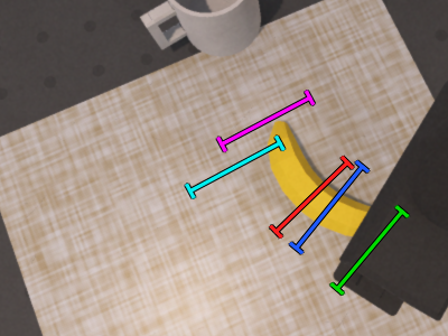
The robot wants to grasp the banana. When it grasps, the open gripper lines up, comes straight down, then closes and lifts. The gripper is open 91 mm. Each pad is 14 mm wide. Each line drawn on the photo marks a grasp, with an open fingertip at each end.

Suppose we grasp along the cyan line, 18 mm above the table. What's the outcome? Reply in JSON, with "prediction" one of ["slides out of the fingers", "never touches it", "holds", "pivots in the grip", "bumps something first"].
{"prediction": "bumps something first"}
